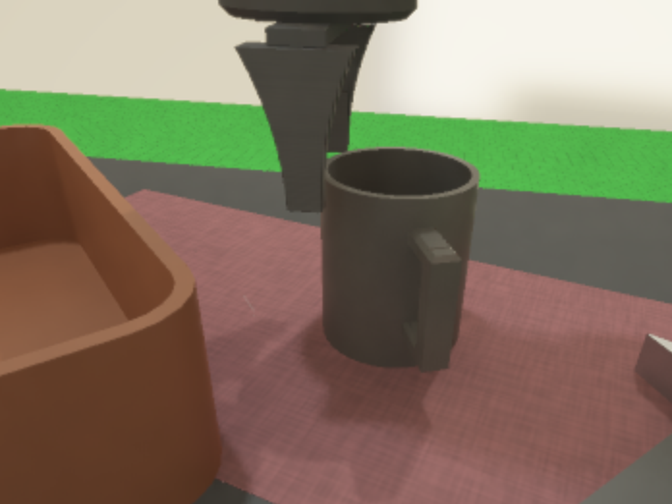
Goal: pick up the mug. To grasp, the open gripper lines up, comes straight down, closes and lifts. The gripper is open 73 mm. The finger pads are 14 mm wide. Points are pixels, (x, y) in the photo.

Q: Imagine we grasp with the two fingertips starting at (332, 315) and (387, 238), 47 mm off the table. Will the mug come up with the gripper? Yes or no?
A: Yes
